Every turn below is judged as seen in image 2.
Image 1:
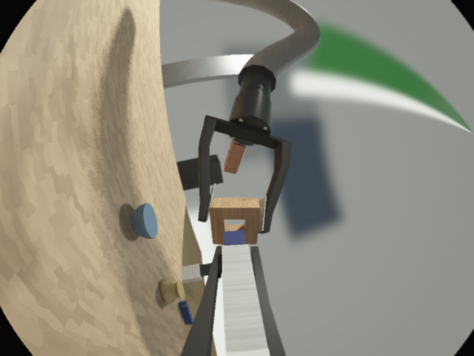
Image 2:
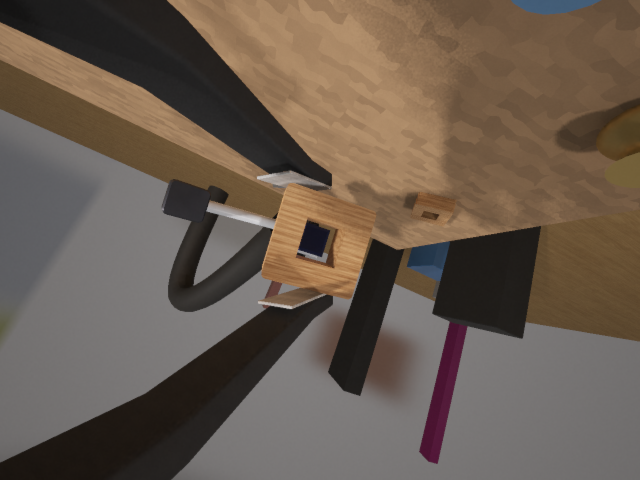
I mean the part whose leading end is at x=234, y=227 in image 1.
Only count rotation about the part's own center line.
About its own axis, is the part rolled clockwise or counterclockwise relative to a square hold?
clockwise
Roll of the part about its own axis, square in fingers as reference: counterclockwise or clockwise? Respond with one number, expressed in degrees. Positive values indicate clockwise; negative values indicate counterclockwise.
+17
